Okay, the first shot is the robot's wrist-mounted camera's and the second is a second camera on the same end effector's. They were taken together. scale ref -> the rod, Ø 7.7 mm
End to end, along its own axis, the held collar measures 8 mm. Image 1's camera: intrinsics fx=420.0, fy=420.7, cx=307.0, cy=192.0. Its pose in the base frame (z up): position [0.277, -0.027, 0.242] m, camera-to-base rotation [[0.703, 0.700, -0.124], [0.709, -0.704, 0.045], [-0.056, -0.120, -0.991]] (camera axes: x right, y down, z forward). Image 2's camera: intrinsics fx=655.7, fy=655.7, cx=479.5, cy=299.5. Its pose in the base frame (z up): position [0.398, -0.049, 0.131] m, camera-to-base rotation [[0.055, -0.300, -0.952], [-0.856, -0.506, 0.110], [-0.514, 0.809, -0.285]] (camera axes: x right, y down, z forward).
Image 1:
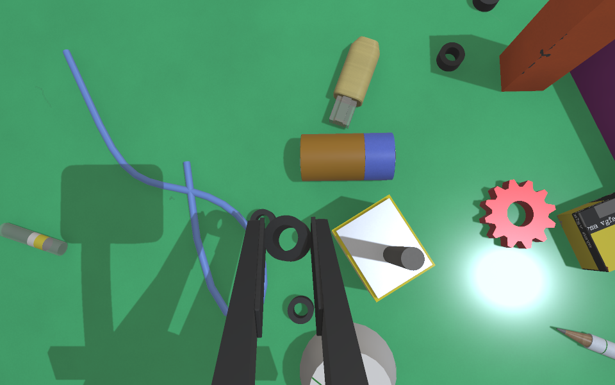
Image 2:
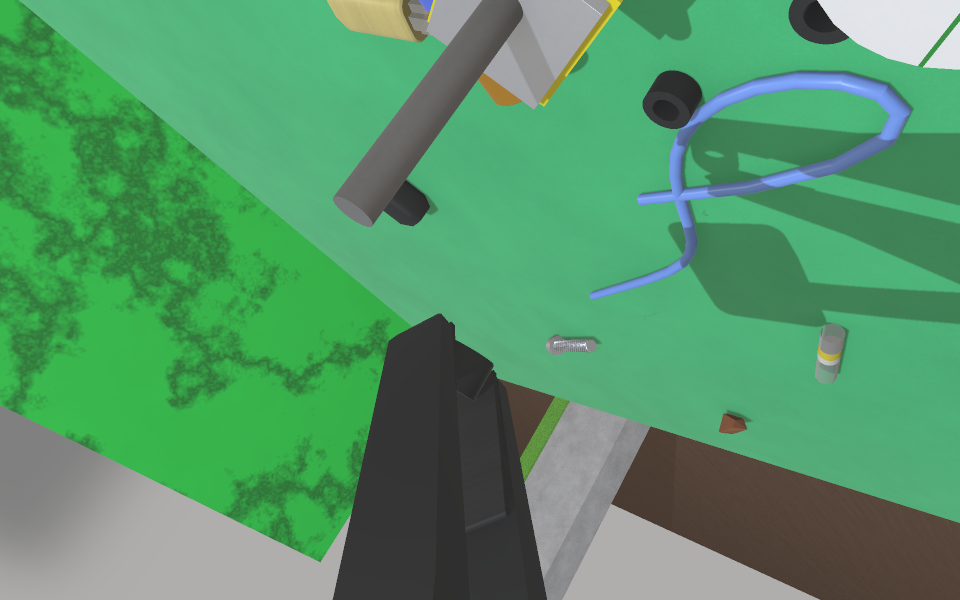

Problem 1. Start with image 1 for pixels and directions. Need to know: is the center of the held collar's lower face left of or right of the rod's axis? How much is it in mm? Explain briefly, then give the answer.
Leading end at (290, 240), rod at (412, 258)
Gap along the axis ≈ 2.6 mm
Pushed straight on, it lands at (291, 240)
Its miss has a component of 121.0 px left
Scale that way ≈ 3.0 px/mm
Offset = 121.0 / 3.0 = 40.3 mm
So: Left, 40.3 mm

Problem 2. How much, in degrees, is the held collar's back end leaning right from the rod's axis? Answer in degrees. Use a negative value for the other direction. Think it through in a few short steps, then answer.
Leading end at (290, 240)
10 mm back along its center line: (284, 237)
If it were straight, that would be at (287, 239)
The difference has a component of 3.8 px left
At about 3.22 px/mm, that's 3.8 / 3.22 = 1.2 mm
Its back end leans asin(1.2 / 10) = 7° that way, so its leading end points right
So: -7

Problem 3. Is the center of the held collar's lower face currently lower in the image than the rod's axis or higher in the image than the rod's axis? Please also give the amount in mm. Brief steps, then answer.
Leading end at (290, 240), rod at (412, 258)
Gap along the axis ≈ 2.6 mm
Pushed straight on, it lands at (291, 240)
Its miss has a component of 18.6 px up in the image
Scale that way ≈ 3.02 px/mm
Offset = 18.6 / 3.02 = 6.2 mm
So: Higher, 6.2 mm

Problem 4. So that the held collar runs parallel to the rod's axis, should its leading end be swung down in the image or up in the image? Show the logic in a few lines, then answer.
Leading end at (290, 240)
10 mm back along its center line: (284, 237)
If it were straight, that would be at (287, 239)
The difference has a component of 2.5 px up in the image
At about 3.26 px/mm, that's 2.5 / 3.26 = 0.8 mm
Its back end leans asin(0.8 / 10) = 5° that way, so its leading end points down in the image
So: Up
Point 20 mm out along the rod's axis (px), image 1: (426, 261)
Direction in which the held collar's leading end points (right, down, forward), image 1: [0.17, 0.19, 0.97]
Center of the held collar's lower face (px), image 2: (464, 347)
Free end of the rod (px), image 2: (352, 211)
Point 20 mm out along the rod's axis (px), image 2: (279, 311)
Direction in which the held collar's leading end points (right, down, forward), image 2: [0.49, -0.86, 0.16]
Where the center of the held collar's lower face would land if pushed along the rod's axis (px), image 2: (471, 337)
